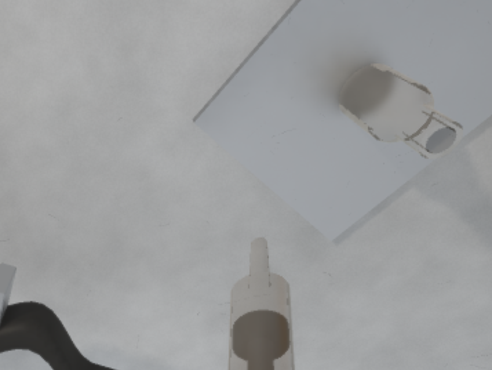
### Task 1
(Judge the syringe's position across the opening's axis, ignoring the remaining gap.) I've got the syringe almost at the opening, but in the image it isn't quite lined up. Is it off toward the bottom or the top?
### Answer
bottom
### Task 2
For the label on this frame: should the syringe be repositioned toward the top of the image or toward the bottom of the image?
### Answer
Top
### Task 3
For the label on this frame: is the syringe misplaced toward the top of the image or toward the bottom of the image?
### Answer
Bottom
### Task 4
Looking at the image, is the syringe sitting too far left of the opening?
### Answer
Yes
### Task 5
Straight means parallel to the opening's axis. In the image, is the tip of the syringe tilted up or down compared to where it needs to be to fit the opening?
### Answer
up
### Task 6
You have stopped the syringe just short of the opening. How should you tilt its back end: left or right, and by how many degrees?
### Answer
Right, 9°
